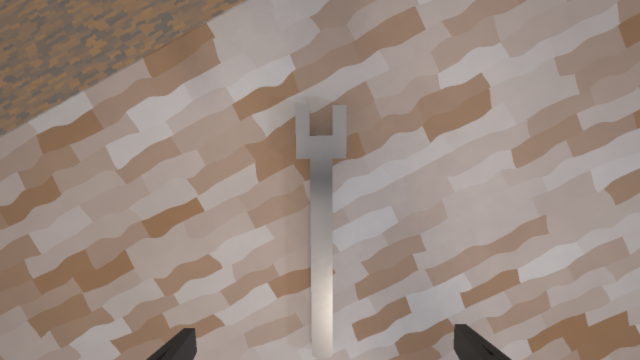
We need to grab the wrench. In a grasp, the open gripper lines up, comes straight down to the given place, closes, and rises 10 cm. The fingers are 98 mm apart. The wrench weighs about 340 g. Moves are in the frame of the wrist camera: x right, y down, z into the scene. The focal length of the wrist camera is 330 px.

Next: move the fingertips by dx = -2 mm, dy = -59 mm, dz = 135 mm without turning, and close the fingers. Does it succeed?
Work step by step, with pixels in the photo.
Open fingertips: [257, 182] and [381, 180]
Their height above the table: 6 mm
Way in: clear.
The fingers overlap it by 4 mm from their tips.
Width at the pads: 16 mm
Once gripped, the pads press on it head-on.
Weight: about 340 g
Center of mass: [321, 225], 36 mm horizontally from the middle of where it's gripped
The pads can hold that.
Answer: Yes
